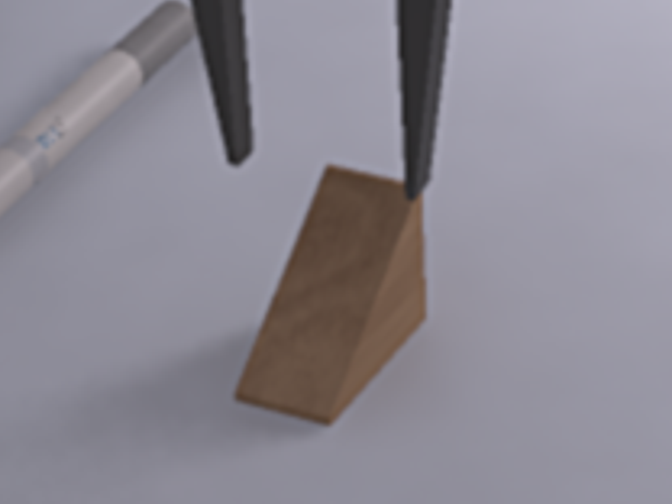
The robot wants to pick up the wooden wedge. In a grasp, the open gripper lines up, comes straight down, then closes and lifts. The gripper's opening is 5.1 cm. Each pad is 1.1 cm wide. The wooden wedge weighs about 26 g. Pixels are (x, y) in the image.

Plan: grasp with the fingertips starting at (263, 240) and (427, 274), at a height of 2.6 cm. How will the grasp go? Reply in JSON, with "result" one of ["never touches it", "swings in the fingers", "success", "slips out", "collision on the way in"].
{"result": "success"}
